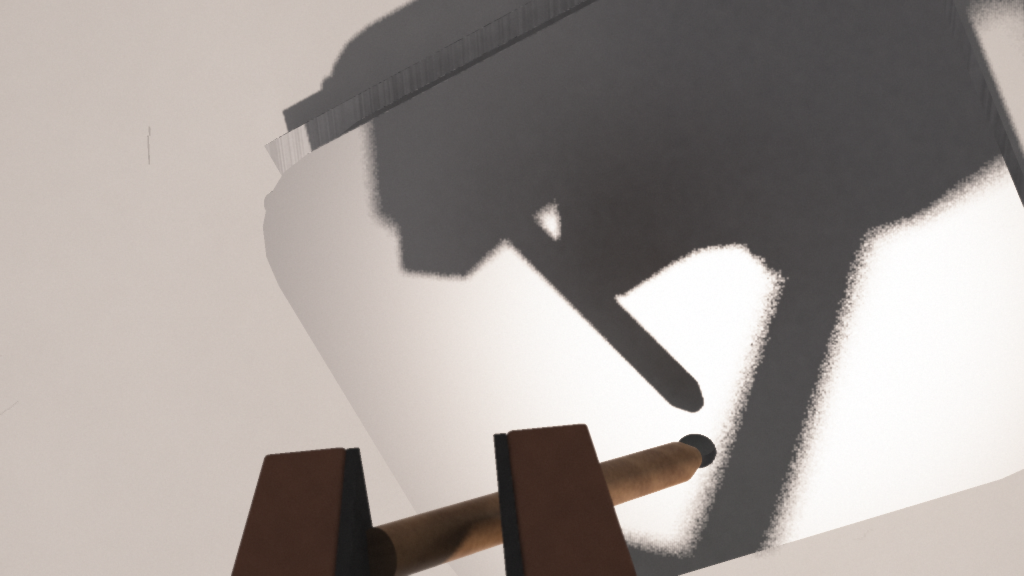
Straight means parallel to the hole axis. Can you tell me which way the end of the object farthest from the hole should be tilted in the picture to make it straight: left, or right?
Right
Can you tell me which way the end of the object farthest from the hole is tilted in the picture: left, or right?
Left
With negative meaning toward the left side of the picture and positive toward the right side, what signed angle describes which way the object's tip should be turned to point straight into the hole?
-32°
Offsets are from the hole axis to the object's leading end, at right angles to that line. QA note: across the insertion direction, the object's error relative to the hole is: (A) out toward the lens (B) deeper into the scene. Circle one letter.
A
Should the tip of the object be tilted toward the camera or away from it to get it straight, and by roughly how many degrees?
Toward the camera, 13°
